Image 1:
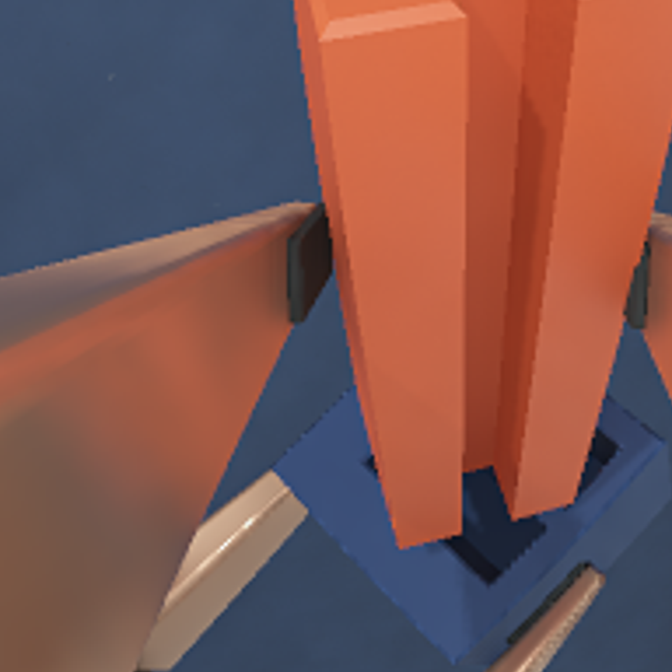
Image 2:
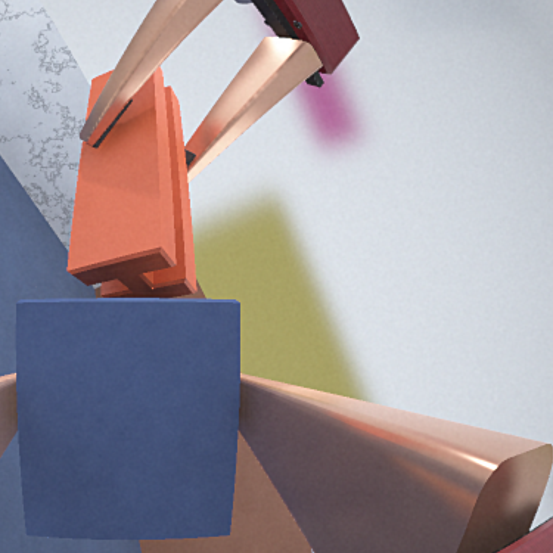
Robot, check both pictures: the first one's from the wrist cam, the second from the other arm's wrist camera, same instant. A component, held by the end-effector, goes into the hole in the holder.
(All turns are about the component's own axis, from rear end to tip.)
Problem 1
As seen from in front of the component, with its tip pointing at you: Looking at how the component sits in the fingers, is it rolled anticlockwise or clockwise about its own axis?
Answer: Clockwise

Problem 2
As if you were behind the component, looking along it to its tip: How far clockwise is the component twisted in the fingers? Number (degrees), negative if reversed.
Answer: -16.8
